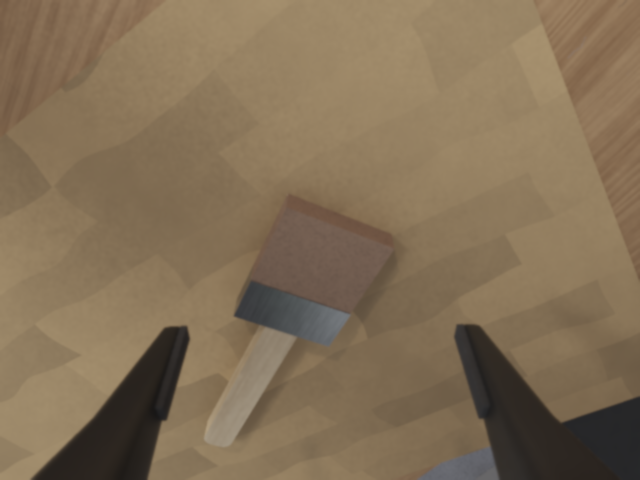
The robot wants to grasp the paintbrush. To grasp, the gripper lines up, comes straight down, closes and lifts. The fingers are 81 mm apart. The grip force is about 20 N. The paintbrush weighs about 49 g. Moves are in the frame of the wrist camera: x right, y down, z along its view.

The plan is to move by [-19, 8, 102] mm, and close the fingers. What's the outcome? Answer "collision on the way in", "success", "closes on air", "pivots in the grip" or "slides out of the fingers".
success
